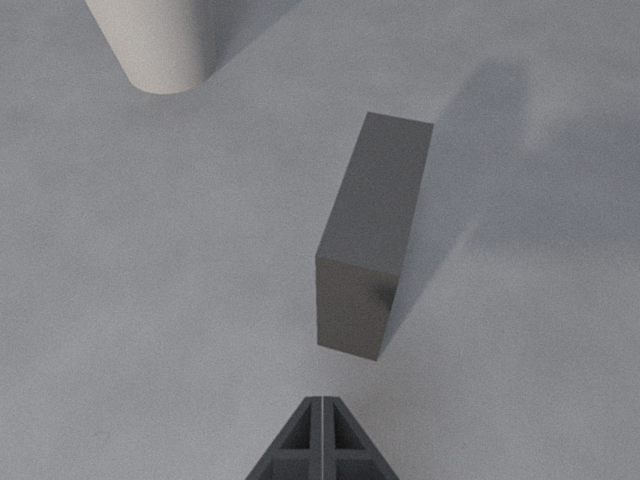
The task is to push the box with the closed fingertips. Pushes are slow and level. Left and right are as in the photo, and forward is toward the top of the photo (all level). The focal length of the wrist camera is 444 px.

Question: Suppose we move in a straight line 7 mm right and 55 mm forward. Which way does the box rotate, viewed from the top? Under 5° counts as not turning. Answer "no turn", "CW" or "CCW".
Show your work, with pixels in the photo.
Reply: The push goes from (322, 425) to (344, 239).
In the photo, it goes mostly up.
The center of mass is at (372, 241). Projected to the push's height, it's at (379, 196).
The push's line passes left of the center of mass.
Pushing up, left of the center of mass, turns it clockwise.
Answer: CW
